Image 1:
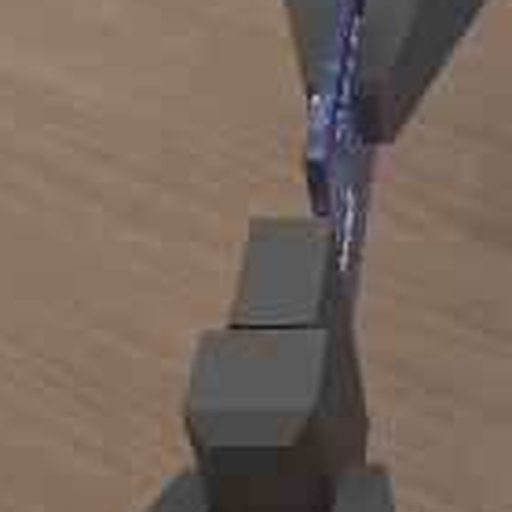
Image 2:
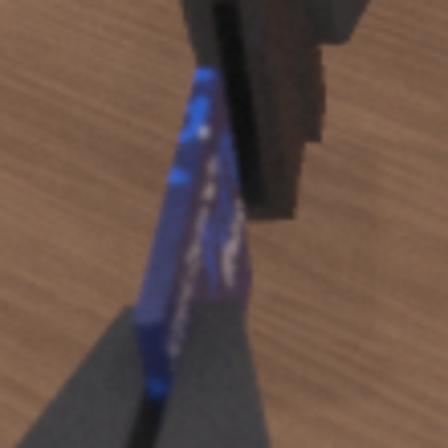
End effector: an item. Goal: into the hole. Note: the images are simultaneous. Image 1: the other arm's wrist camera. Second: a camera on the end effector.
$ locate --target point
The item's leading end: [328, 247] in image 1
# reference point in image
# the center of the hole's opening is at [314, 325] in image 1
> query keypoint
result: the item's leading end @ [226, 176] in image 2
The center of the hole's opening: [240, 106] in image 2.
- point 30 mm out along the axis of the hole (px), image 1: [347, 133]
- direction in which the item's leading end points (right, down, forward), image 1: [-0.01, 0.62, -0.79]
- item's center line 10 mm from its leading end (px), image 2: [211, 247]
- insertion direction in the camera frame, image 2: [0.01, -0.50, 0.87]
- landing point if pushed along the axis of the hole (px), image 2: [240, 106]
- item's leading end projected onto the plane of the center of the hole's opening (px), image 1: [314, 325]
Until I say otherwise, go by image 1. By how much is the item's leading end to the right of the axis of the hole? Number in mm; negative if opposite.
0.0
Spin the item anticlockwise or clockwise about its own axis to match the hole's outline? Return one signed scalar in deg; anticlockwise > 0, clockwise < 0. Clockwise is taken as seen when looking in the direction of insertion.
0
